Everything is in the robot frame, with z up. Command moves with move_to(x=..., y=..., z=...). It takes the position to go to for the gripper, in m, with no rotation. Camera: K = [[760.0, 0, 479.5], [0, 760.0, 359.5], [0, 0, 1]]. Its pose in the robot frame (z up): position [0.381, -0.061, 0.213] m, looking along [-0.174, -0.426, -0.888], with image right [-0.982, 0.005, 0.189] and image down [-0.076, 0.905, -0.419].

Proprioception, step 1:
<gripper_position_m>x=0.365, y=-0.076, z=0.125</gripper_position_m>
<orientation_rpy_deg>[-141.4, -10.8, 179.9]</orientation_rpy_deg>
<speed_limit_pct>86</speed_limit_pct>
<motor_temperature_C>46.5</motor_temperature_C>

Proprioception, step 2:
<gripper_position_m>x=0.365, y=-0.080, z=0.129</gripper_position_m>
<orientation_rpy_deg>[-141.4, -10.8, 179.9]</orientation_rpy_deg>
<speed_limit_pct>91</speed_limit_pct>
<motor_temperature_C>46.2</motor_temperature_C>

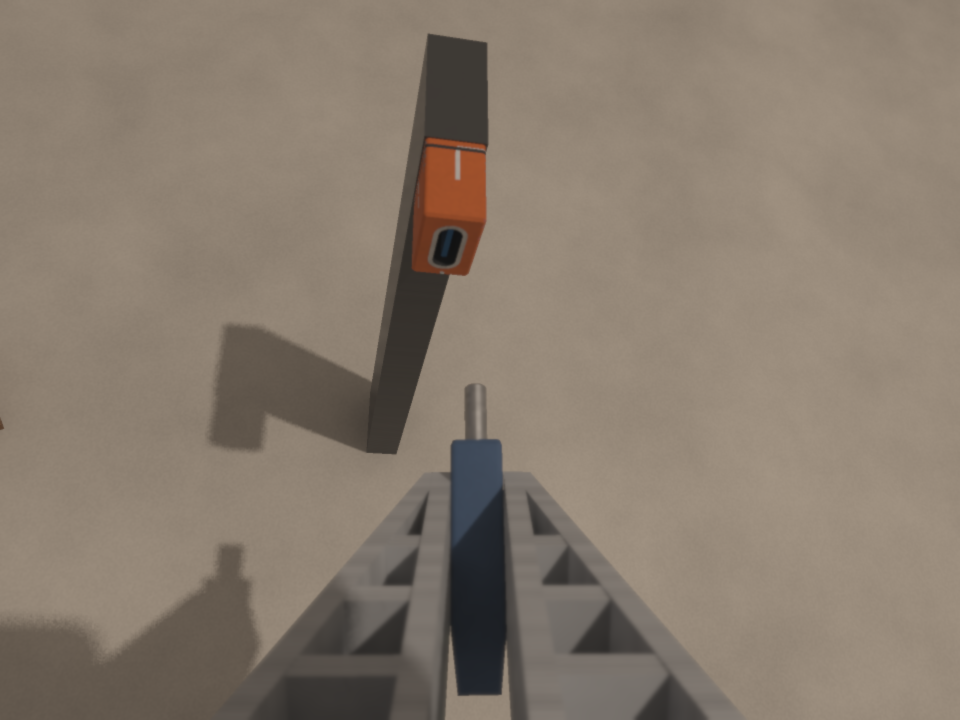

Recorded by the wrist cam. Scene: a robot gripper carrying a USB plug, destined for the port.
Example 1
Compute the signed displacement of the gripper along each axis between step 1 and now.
x=0.000, y=-0.004, z=0.004

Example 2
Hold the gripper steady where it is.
move_to(x=0.365, y=-0.080, z=0.129)

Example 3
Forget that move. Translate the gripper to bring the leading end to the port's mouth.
move_to(x=0.368, y=-0.103, z=0.125)
